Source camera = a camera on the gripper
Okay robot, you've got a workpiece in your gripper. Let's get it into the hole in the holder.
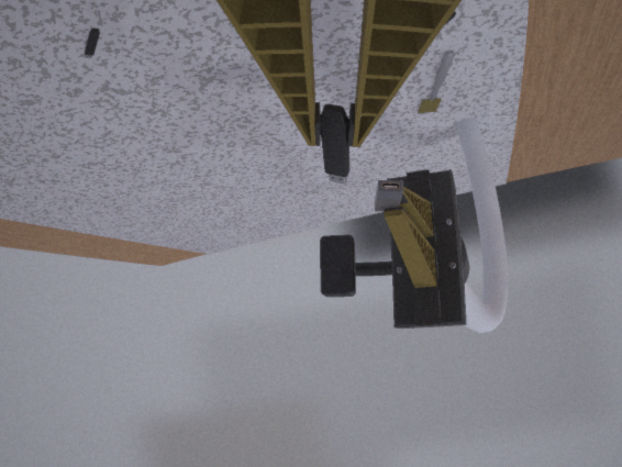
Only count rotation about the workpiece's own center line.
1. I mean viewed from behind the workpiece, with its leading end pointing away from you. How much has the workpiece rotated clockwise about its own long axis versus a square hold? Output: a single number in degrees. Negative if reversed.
+15.0
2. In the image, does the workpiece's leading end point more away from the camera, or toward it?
away
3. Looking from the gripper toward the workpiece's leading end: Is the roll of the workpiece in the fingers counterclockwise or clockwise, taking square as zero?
clockwise
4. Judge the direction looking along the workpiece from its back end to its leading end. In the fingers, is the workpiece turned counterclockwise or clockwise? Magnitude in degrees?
clockwise, 15.0°
